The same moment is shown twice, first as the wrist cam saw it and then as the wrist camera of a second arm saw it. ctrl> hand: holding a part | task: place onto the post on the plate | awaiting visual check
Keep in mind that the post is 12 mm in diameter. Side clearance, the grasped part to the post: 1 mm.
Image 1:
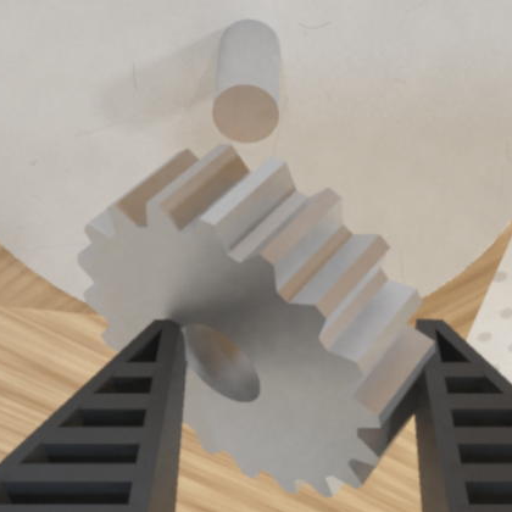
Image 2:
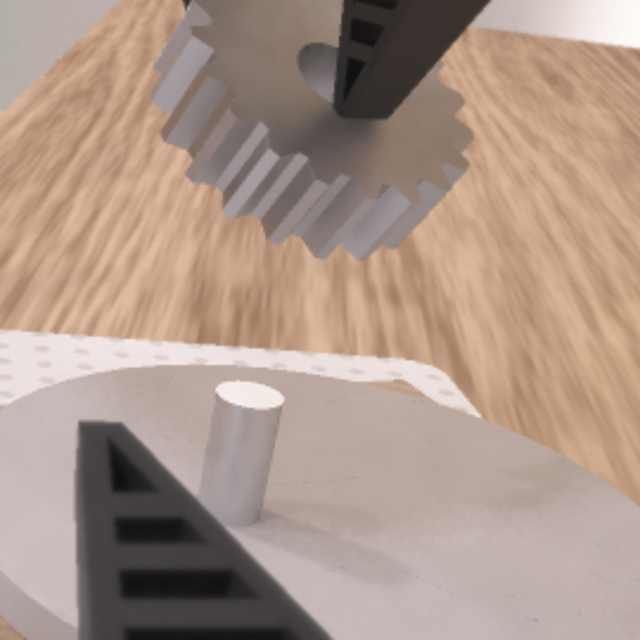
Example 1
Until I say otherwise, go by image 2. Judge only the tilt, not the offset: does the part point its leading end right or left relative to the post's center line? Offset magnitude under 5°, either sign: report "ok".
left
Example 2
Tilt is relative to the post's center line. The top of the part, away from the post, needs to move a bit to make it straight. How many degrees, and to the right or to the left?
22.5° to the left
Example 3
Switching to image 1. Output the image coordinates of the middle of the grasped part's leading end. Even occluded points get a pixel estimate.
(278,301)
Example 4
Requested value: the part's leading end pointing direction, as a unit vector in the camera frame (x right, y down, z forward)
[0.56, -0.63, 0.54]
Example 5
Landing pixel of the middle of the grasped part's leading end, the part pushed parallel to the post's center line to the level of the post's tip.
(281,131)
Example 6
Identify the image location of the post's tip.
(245,114)
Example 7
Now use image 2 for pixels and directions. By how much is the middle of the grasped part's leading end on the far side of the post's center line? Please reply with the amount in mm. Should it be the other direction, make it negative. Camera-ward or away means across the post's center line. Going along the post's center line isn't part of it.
7.0
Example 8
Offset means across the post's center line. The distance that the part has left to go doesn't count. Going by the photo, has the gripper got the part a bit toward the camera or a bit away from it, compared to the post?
A bit away from the camera, 7.0 mm.
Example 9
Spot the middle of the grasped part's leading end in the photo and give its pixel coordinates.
(288,137)
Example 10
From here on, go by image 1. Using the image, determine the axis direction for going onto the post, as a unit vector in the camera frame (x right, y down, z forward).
[-0.01, -0.75, 0.67]
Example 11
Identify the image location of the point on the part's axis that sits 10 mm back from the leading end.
(238,344)
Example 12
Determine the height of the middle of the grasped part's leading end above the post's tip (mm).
43.7
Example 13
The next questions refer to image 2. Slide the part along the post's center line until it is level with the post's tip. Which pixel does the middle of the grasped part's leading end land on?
(244,378)
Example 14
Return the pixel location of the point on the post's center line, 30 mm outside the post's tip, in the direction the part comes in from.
(280,229)
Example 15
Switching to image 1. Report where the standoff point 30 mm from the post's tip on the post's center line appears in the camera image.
(238,222)
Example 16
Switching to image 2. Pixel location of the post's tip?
(249,394)
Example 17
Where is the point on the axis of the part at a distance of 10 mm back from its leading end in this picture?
(321,95)
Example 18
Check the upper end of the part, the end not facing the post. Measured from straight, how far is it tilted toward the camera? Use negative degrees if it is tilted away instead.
26.7°
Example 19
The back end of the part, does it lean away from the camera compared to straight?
No
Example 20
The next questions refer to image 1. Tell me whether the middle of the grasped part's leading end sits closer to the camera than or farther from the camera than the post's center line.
farther
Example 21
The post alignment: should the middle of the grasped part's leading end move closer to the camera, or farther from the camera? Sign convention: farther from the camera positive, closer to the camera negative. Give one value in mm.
-3.2
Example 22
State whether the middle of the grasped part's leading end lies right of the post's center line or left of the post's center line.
right
